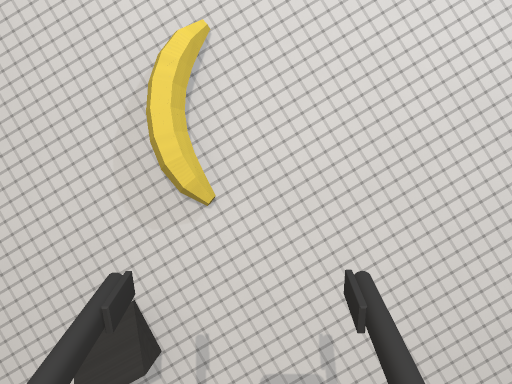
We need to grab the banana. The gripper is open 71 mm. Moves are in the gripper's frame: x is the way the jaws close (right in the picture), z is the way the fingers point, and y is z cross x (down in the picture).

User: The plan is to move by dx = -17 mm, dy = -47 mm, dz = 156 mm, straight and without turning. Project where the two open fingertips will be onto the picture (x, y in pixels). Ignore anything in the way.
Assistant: [177, 100] and [278, 98]

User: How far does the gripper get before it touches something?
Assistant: About 147 mm
